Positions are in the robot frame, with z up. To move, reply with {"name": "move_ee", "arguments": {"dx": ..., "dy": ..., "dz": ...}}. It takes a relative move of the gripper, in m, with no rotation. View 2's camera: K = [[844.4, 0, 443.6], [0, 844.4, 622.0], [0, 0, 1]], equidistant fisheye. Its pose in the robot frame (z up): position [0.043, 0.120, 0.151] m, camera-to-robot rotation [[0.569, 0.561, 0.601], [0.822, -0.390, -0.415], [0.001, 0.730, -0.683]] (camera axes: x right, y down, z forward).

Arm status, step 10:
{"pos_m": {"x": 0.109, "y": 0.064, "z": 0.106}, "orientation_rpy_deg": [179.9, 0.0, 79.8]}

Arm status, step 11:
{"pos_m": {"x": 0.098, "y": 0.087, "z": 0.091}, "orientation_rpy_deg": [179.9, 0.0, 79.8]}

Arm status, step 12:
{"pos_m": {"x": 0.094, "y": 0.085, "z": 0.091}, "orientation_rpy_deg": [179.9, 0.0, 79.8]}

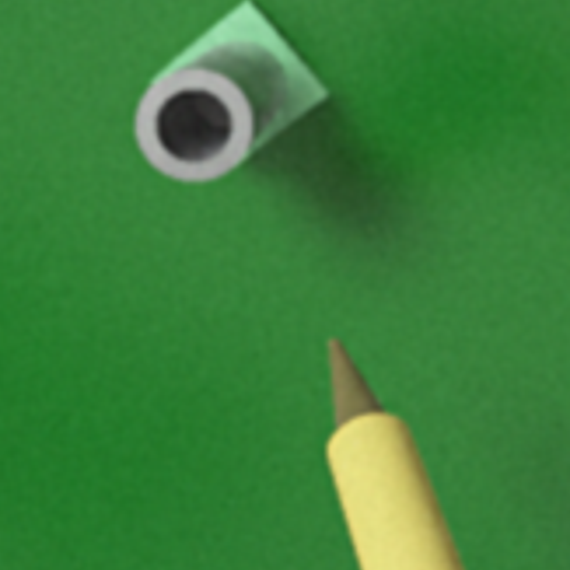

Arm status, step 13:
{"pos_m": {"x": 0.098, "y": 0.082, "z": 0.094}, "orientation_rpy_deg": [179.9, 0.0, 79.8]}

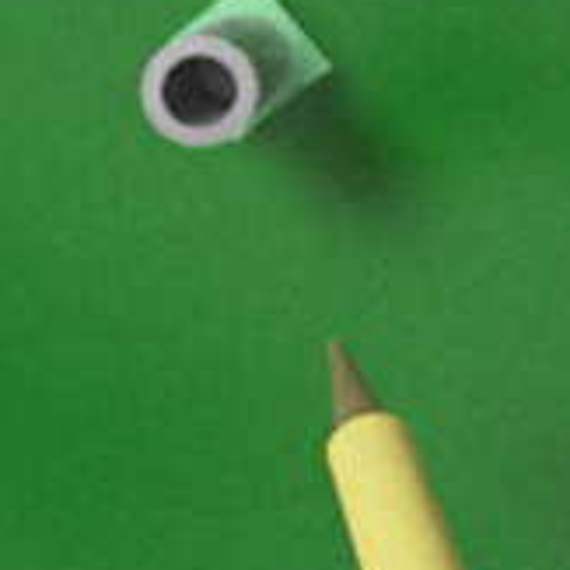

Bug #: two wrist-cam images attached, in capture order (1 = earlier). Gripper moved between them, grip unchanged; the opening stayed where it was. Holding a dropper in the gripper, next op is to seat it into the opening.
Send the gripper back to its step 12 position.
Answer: {"name": "move_ee", "arguments": {"dx": -0.004, "dy": 0.003, "dz": -0.003}}
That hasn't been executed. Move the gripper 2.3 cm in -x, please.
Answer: {"name": "move_ee", "arguments": {"dx": -0.023, "dy": 0.000, "dz": 0.000}}
